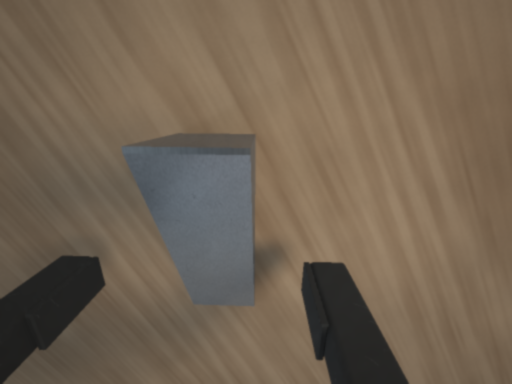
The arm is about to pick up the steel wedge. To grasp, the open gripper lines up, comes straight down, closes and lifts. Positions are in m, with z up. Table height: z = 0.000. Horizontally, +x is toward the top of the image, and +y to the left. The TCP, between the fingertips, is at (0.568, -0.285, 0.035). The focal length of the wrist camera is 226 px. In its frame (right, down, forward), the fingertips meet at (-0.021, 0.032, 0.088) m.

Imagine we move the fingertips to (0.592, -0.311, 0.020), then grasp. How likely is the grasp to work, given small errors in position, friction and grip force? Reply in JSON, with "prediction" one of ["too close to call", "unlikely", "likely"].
{"prediction": "unlikely"}
